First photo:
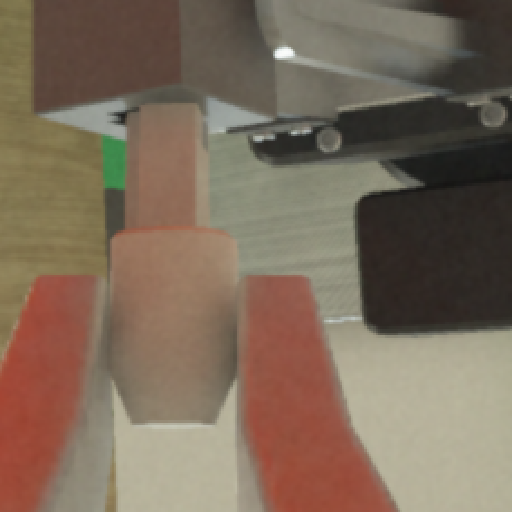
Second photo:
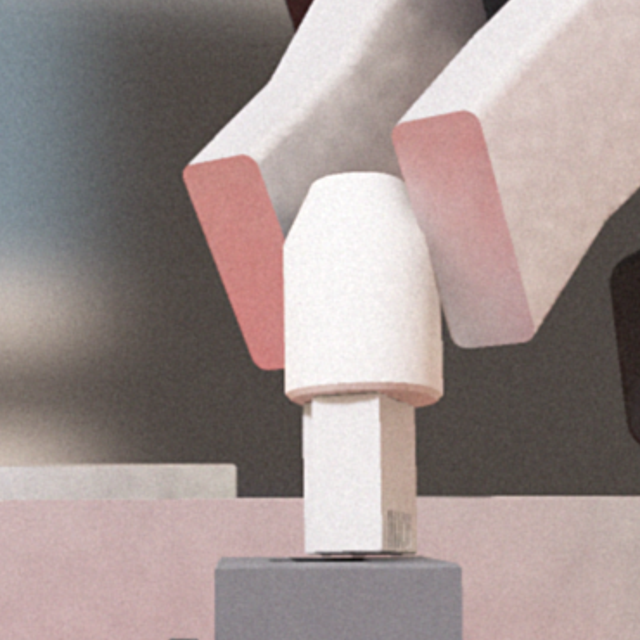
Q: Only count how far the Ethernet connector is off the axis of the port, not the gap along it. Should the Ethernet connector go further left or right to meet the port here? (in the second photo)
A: left
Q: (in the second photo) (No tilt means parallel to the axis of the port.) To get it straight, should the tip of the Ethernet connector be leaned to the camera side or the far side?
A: Lean it 3° to the far side.
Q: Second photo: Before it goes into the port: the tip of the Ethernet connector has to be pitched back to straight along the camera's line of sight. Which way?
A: Away from the lens
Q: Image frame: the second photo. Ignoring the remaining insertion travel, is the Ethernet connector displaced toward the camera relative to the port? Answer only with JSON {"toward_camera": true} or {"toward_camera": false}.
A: {"toward_camera": false}
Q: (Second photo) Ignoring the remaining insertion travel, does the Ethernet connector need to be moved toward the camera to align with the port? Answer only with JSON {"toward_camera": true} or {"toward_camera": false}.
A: {"toward_camera": true}
